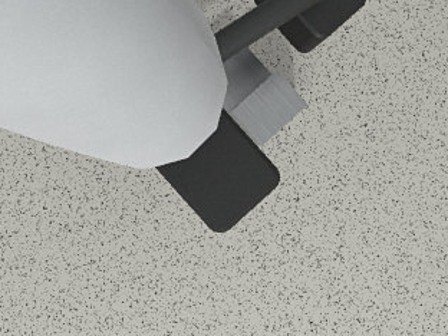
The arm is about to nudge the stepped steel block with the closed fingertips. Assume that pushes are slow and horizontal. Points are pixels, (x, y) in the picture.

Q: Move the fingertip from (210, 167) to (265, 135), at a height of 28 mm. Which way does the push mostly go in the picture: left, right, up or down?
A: right

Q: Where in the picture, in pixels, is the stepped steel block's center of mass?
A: (253, 97)

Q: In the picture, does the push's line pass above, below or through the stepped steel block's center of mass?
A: Below it

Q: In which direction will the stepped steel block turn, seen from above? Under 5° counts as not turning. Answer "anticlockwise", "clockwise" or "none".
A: anticlockwise
